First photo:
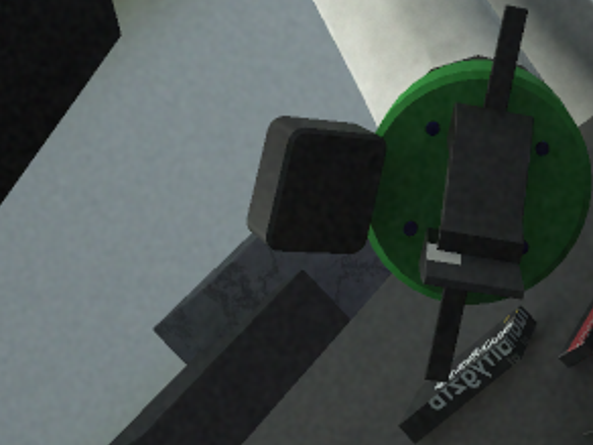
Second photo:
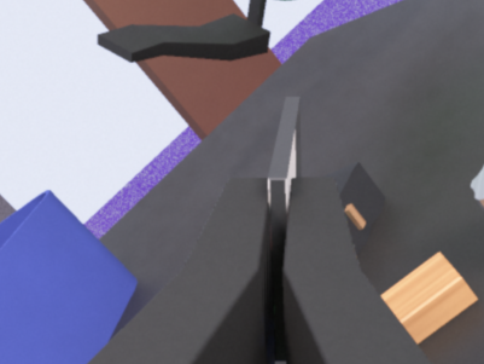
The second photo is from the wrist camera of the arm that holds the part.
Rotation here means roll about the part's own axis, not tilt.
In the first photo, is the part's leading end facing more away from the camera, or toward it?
toward
